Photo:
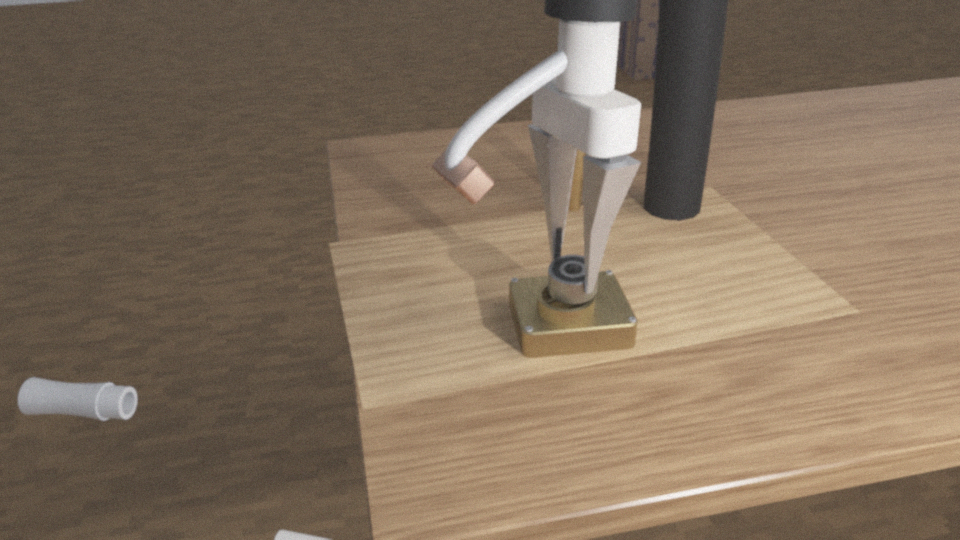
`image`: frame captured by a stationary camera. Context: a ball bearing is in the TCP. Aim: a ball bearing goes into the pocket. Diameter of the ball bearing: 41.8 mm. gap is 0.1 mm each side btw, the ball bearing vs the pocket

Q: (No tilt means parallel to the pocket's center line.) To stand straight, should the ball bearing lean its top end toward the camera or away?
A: away
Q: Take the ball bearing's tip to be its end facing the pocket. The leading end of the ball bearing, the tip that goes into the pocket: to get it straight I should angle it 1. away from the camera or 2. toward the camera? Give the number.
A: 2
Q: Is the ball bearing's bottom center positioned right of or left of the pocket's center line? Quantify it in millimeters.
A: Right, 5 mm
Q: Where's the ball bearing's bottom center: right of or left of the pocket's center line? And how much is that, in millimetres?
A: Right, 5 mm
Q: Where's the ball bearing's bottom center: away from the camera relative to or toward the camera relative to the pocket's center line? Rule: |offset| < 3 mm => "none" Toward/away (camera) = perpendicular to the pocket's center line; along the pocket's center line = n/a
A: Away
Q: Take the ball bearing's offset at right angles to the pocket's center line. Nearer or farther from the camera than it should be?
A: farther
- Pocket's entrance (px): (565, 295)
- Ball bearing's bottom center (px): (572, 288)
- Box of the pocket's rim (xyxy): [541, 281, 590, 309]
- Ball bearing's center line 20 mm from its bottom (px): (573, 269)
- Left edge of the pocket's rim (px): (541, 293)
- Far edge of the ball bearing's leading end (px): (573, 273)
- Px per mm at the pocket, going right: 1.2
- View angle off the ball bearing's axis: 51°
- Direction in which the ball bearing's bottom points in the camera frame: [0.06, 0.79, 0.61]
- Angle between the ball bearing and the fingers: 8°
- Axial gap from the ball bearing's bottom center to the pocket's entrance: 4 mm
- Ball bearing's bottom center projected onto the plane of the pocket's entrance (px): (572, 292)
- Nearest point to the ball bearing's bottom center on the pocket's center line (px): (566, 291)
